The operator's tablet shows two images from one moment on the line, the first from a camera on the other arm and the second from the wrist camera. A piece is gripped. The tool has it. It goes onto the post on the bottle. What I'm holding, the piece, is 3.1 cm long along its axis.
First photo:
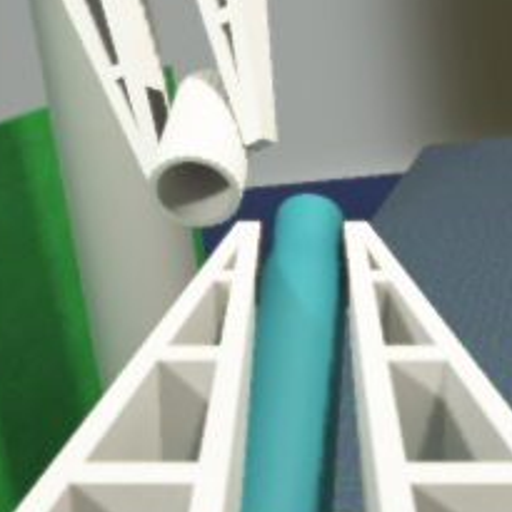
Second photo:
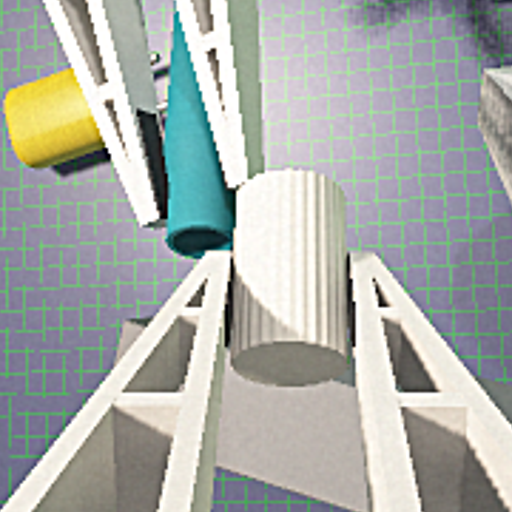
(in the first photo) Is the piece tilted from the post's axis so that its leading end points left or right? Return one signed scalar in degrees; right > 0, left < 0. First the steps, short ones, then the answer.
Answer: Leading end at (194, 191)
30 mm back along its center line: (217, 106)
If it were straight, that would be at (217, 106)
The difference has a component of 0.0 px right
At about 4.42 px/mm, that's 0.0 / 4.42 = 0.0 mm
Its tail end leans asin(0.0 / 30) = 0° that way
=> 0
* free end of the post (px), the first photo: (309, 219)
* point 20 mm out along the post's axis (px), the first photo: (317, 158)
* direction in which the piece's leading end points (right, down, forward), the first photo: [-0.09, 0.54, -0.84]
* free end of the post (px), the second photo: (201, 243)
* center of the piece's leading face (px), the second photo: (290, 198)
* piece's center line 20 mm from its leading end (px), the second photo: (290, 301)
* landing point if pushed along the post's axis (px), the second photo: (290, 197)
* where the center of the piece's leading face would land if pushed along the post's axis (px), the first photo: (194, 192)
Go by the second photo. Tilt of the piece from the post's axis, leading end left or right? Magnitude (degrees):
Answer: 0°
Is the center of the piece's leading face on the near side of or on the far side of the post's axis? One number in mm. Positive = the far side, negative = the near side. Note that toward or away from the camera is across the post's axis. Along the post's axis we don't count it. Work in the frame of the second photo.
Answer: -17.9
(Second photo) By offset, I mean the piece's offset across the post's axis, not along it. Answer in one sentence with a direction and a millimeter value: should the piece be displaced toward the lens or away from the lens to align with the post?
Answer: It should be displaced 17.9 mm away from the lens.
